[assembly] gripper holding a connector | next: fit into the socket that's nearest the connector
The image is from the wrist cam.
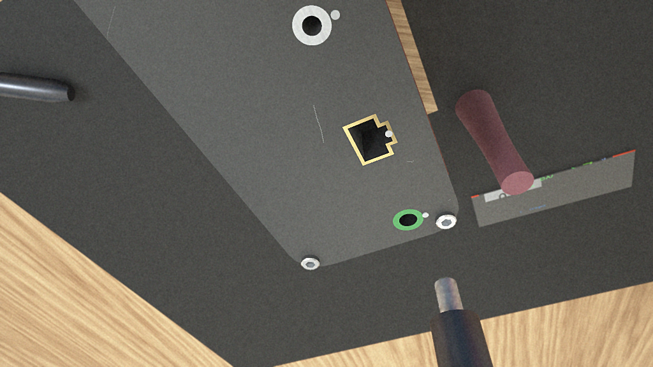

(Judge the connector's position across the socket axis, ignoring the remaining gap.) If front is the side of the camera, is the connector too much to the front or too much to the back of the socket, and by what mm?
Too much to the front, 5 mm.
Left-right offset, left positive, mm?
-6 mm
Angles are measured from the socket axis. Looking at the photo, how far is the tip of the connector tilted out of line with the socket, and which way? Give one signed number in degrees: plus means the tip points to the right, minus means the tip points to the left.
2°
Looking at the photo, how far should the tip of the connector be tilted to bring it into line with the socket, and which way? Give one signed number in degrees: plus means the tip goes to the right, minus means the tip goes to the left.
-2°
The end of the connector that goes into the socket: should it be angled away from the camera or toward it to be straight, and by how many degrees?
Away from the camera, 4°
